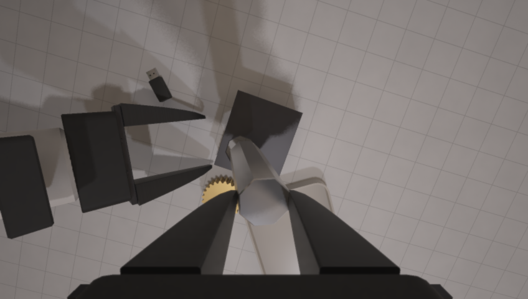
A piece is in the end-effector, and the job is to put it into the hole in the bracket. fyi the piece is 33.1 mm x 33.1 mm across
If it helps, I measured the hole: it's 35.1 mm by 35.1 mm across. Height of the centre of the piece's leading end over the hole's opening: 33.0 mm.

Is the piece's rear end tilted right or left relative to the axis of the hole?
right
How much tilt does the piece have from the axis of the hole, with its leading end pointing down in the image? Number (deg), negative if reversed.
-3
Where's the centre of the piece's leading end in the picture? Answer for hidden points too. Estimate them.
(245, 155)
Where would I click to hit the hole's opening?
(241, 151)
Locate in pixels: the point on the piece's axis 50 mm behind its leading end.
(250, 169)
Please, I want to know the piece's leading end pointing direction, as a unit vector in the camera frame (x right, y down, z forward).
[-0.18, -0.23, 0.96]
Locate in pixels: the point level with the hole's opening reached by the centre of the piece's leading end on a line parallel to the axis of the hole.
(247, 150)
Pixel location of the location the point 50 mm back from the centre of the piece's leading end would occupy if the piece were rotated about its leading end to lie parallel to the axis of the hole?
(241, 166)
